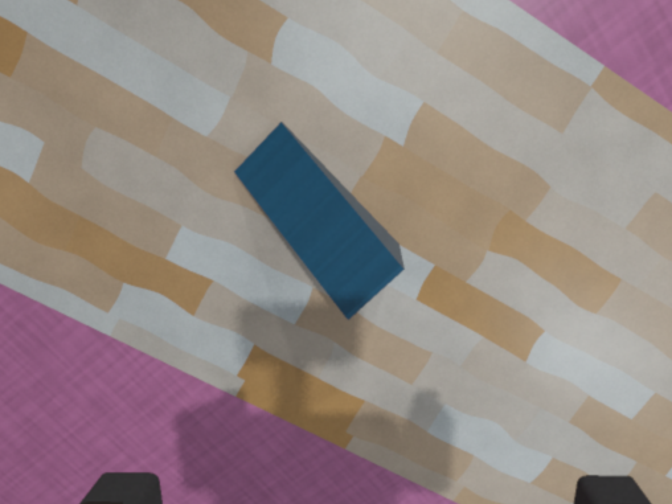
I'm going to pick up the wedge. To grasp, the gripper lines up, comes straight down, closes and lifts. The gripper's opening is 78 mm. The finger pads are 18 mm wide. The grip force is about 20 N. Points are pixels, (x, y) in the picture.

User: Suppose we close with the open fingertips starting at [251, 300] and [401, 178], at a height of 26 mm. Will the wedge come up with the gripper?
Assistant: Yes
